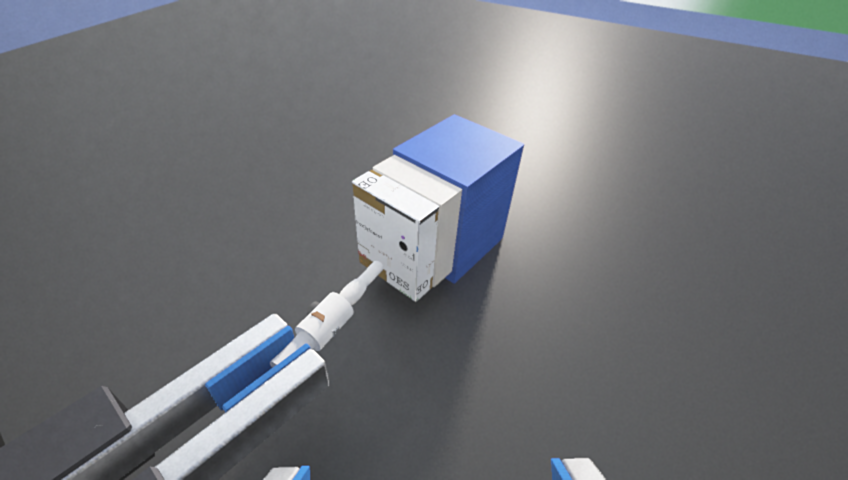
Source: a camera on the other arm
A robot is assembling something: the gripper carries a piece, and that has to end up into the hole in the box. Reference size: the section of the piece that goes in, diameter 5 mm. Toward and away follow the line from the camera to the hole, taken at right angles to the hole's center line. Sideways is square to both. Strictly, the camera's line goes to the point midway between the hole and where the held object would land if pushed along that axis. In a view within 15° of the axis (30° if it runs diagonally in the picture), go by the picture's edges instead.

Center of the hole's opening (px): (403, 246)
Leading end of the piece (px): (379, 265)
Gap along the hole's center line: 16.1 mm
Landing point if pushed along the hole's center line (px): (404, 245)

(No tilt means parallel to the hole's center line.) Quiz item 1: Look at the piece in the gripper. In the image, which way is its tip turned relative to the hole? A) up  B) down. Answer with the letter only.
A

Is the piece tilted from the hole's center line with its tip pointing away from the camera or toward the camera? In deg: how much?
4° away

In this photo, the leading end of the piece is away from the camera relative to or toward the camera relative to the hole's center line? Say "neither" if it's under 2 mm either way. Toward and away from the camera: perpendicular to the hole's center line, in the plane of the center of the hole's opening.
neither

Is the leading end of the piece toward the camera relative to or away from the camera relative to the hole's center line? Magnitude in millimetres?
1.1 mm toward
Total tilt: 8°
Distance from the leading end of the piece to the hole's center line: 1.1 mm
